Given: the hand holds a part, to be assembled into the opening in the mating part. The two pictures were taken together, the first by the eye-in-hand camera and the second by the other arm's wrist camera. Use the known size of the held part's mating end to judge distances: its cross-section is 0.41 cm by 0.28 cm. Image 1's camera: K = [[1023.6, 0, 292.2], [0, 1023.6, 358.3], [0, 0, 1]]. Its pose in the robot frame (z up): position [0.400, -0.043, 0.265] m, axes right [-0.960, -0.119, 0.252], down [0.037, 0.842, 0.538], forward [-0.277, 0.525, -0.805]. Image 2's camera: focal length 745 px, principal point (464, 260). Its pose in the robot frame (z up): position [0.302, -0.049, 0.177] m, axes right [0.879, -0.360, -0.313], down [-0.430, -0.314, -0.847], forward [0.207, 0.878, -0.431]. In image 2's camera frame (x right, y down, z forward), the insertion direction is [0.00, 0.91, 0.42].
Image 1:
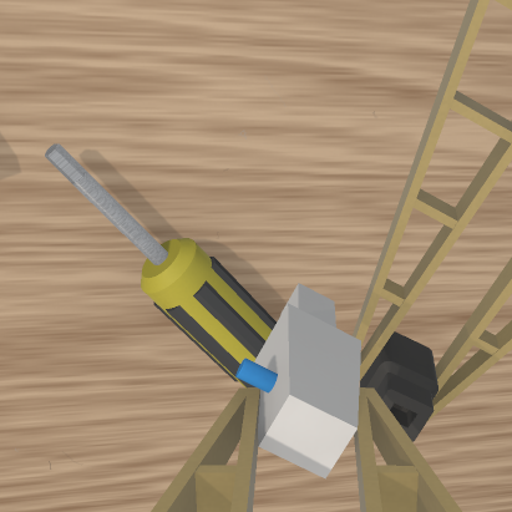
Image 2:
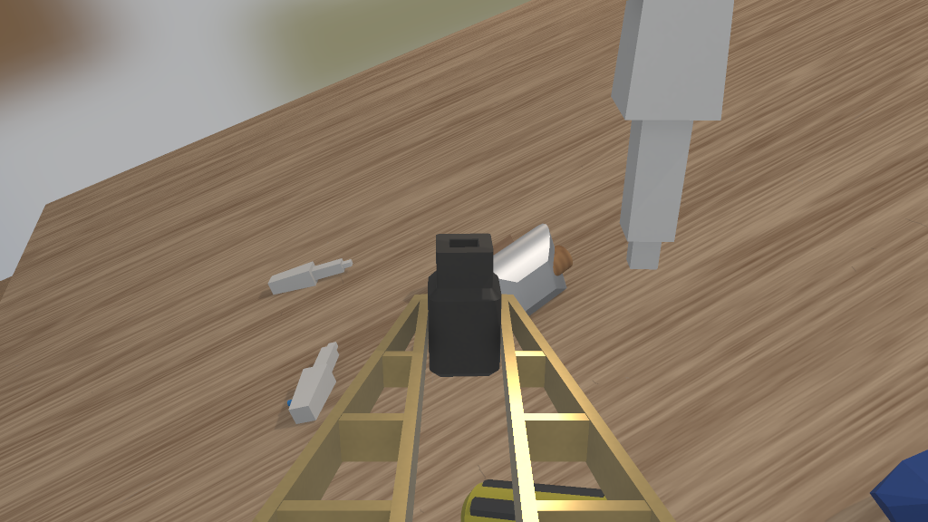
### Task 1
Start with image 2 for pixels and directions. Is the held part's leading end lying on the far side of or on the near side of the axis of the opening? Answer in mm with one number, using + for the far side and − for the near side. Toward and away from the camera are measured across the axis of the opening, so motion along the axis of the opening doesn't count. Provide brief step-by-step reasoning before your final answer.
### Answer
Image 2: tip at (641, 265), opening at (464, 242)
Image 1: tip at (307, 296), opening at (401, 415)
Let g be the gap along the axis, d the offset away from image 2's camera, and s the offset to the right in image 2
s ≈ 28.1 mm
In image 2 it looks -3.3 mm out along the axis: 0.92 g + 0.39 d - 0.05 s = -3.3
In image 1 it looks -13.9 mm across the axis (right is positive): -0.68 d - 0.73 s = -13.9
Solving: g = 2.1 mm, d = -9.7 mm
So: -9.7

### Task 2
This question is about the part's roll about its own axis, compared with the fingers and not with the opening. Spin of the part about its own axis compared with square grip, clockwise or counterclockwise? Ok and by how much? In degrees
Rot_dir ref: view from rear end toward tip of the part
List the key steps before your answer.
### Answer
Across its tip, its midline runs from (627, 264) to (655, 265)
Square in the fingers, that would run from (630, 268) to (652, 261)
So it's rolled about 29° clockwise
So: Clockwise, 29°

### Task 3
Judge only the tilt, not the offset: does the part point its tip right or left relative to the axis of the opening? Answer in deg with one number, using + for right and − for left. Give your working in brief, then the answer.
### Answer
Tip at (641, 265)
30 mm back along its center line: (669, 65)
If it were straight, that would be at (664, 61)
The difference has a component of 3.0 px right
At about 7.73 px/mm, that's 3.0 / 7.73 = 0.4 mm
Its rear end leans asin(0.4 / 30) = 1° that way, so its tip points left
So: -1

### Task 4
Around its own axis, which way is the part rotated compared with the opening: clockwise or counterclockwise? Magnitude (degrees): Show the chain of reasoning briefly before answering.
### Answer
Across its tip, its midline runs from (627, 264) to (655, 265)
Matched to the opening, that would run from (628, 265) to (655, 264)
So it's rolled about 2° clockwise
So: Clockwise, 2°

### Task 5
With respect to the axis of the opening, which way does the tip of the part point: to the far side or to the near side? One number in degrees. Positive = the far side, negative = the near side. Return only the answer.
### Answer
4

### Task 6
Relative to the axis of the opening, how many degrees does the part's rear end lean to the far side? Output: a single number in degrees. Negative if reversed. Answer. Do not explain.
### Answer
-4
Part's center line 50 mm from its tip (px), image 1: (307, 430)
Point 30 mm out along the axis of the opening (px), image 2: (464, 60)
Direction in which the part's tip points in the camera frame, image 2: [-0.01, 0.88, 0.48]
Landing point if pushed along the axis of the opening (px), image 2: (640, 277)
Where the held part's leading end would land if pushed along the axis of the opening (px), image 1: (307, 291)

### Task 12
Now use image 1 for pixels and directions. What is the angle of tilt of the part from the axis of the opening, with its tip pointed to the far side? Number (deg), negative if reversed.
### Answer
4

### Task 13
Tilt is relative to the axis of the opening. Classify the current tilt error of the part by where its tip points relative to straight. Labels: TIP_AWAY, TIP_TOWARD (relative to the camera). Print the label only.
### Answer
TIP_AWAY

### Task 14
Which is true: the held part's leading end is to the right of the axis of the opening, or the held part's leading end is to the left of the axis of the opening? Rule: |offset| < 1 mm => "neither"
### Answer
Left
